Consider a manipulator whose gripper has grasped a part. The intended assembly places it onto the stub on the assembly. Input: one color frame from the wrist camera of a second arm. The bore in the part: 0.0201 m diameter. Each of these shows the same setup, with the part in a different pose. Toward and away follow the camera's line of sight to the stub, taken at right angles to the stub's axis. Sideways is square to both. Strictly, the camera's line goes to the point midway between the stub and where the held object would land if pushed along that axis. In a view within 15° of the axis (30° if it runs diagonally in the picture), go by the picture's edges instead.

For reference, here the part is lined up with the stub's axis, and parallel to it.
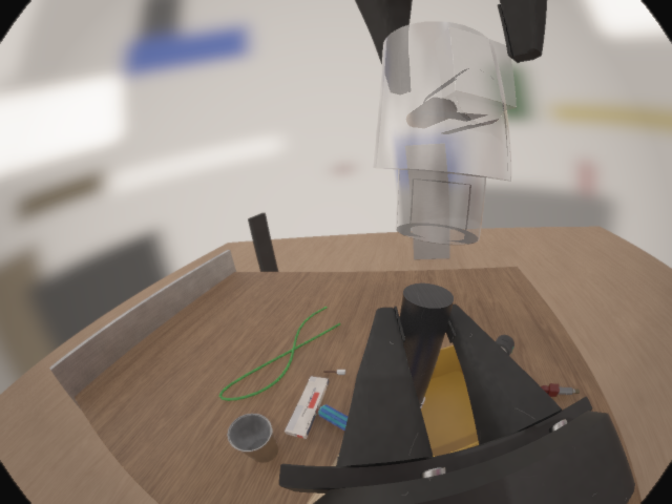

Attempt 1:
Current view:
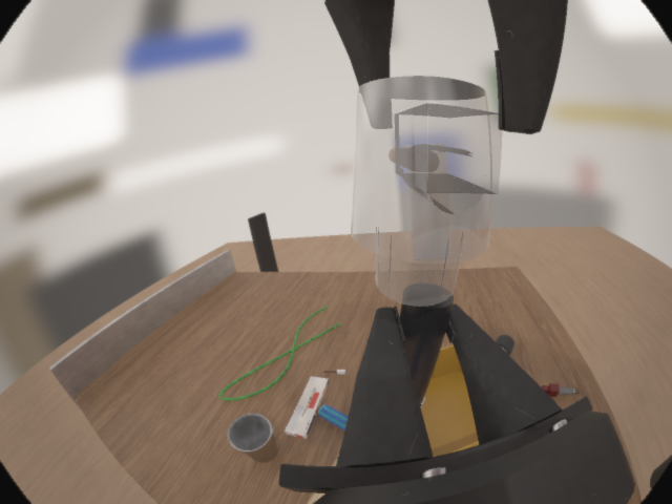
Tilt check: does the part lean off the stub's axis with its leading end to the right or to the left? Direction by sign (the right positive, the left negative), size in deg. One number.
1
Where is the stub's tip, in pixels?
(428, 294)
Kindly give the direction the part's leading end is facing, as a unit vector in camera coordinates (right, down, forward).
[0.06, 0.89, 0.44]

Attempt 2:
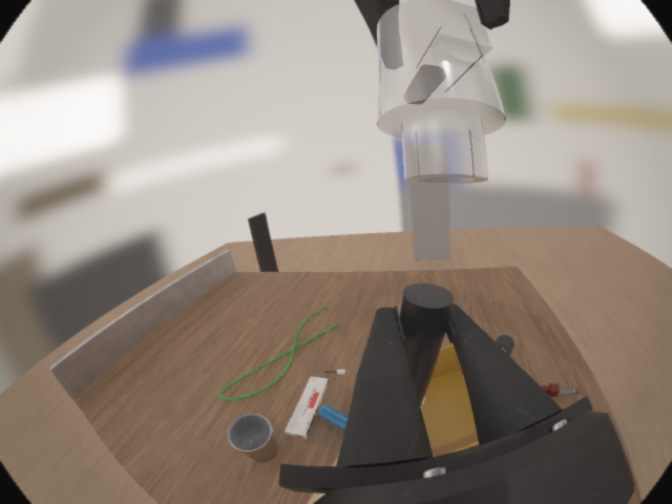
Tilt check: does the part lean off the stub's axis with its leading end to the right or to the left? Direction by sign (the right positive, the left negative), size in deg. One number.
6
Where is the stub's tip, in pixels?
(428, 294)
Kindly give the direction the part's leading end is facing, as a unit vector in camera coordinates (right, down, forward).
[0.05, 0.98, 0.18]

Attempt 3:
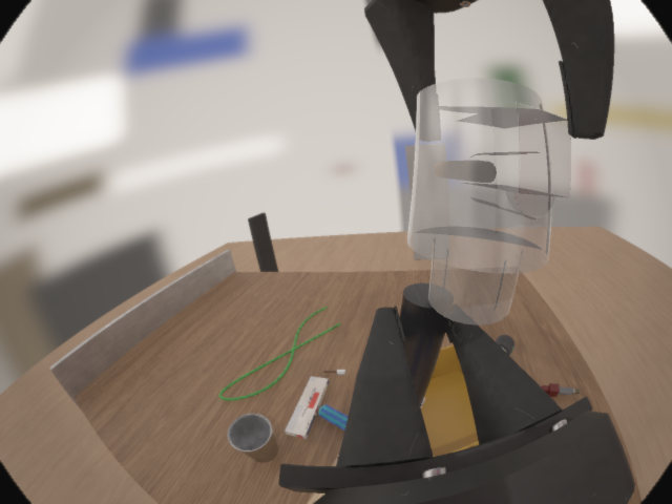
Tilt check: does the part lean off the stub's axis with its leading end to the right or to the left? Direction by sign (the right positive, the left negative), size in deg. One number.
3
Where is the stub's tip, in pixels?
(428, 294)
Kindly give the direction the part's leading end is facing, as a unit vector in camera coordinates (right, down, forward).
[0.06, 0.95, 0.32]

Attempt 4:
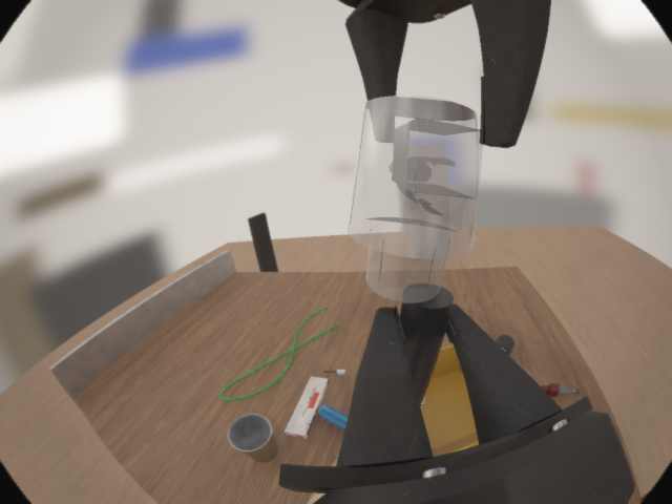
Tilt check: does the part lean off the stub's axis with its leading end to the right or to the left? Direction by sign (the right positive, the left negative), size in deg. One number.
-3
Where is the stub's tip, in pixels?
(428, 294)
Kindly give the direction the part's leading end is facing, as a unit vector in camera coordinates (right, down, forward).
[-0.03, 0.92, 0.38]

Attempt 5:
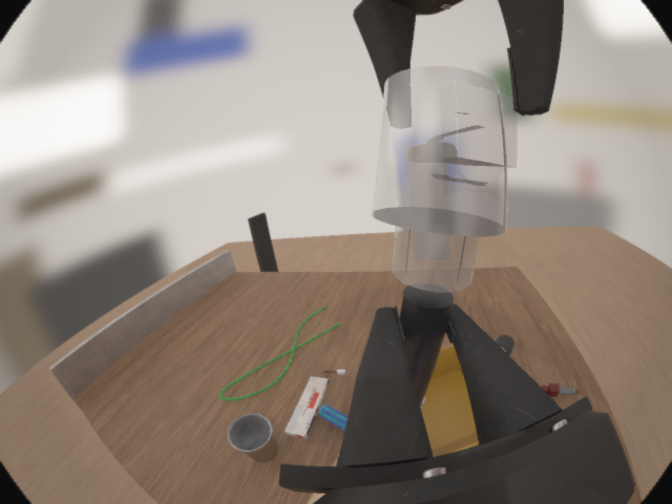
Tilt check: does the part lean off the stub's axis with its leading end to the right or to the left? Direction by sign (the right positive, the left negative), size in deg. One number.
0
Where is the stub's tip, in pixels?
(428, 294)
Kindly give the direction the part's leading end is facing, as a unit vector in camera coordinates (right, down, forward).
[0.00, 0.95, 0.33]

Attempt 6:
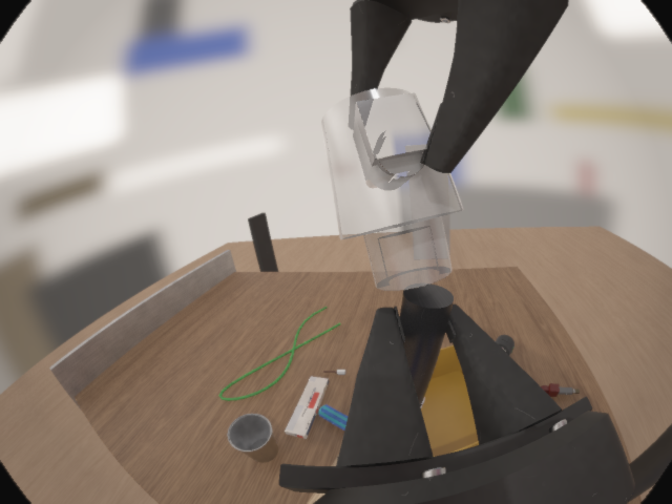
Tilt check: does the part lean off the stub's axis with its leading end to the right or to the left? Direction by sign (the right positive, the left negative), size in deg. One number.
19
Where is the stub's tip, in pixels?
(428, 294)
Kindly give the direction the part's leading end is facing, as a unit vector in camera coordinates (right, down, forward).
[0.25, 0.97, 0.07]
